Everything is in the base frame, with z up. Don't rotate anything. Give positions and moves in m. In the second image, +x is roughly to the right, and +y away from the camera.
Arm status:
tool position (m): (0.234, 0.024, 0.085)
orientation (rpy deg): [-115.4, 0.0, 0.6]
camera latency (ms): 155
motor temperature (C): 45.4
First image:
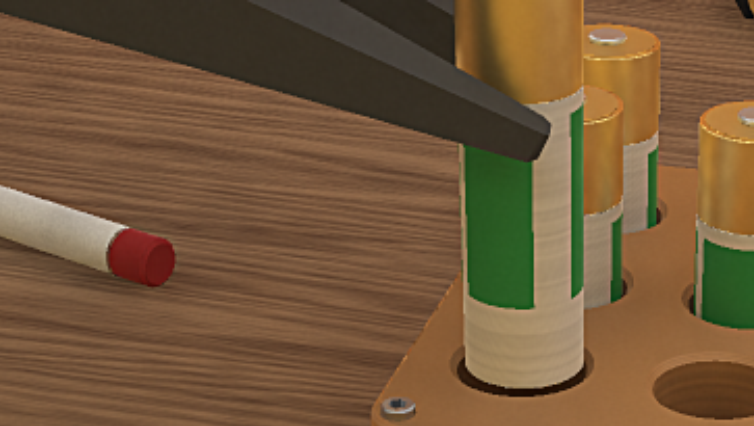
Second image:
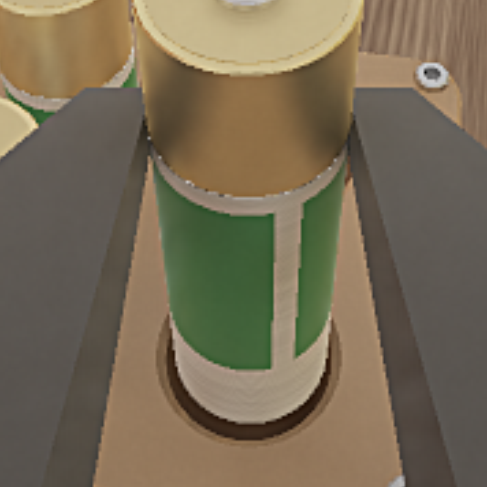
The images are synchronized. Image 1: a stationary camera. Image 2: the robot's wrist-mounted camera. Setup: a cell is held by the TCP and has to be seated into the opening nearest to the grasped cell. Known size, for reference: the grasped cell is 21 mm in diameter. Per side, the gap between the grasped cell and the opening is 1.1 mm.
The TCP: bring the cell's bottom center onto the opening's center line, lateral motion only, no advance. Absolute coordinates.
(0.234, 0.024, 0.085)

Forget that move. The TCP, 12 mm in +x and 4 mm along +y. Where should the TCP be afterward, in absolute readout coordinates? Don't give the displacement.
(0.246, 0.028, 0.085)
